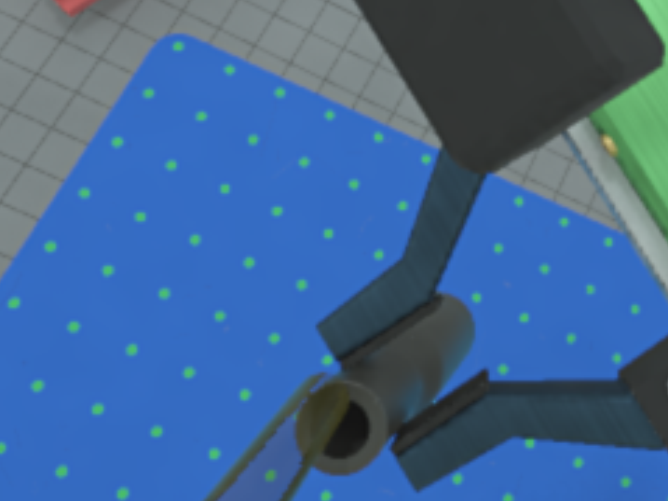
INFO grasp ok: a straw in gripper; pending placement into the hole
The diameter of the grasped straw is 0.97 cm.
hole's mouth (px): (340, 428)
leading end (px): (321, 400)
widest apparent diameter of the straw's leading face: 57 px
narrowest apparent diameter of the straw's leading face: 53 px
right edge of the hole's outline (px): (370, 428)
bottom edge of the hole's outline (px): (339, 459)
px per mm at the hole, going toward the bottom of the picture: 5.7
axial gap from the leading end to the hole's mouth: 1.1 mm
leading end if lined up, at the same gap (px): (338, 430)
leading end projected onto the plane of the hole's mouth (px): (323, 398)

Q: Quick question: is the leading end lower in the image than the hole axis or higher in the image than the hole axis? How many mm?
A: higher, 5.4 mm

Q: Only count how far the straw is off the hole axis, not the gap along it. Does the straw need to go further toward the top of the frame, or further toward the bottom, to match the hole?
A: Further toward the bottom

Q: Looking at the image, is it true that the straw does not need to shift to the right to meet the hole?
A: No

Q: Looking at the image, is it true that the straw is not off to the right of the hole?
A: Yes
